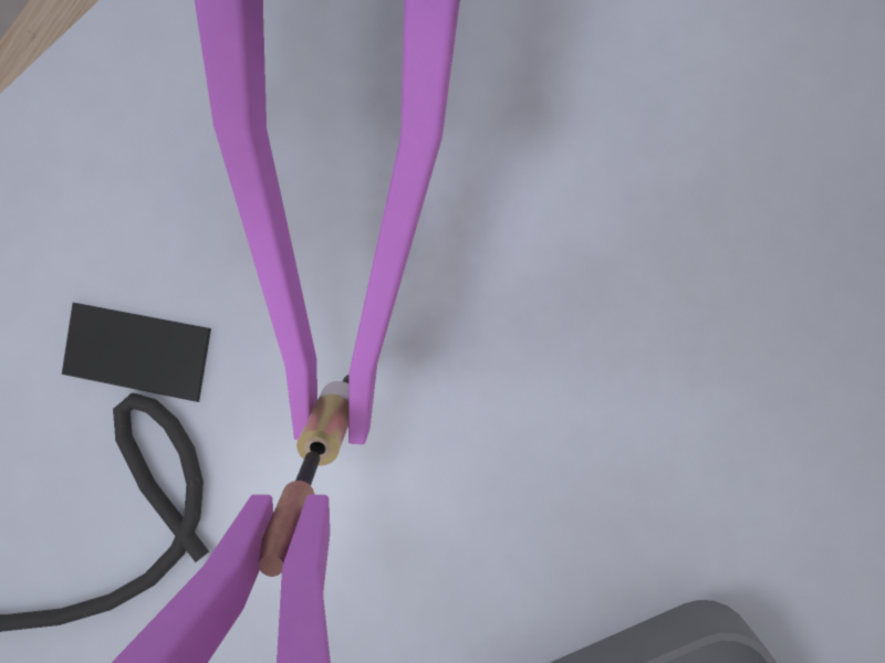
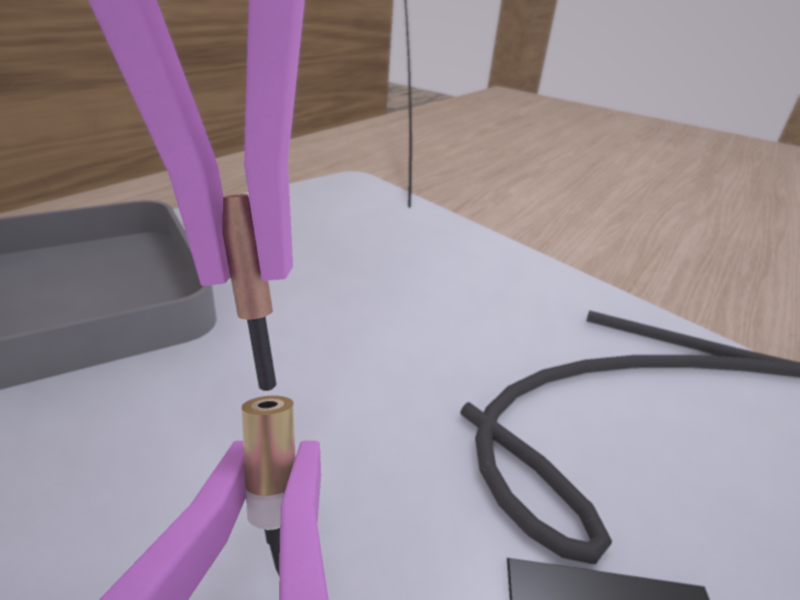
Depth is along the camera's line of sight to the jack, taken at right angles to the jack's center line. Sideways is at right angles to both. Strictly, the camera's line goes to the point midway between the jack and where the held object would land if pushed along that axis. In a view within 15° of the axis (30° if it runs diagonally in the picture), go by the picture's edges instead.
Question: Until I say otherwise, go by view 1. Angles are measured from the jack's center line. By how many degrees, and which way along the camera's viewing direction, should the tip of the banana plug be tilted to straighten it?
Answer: 9° toward the camera
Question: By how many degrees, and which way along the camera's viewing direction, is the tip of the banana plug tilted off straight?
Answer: 9° away from the camera
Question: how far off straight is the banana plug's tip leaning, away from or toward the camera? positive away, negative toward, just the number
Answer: +9°
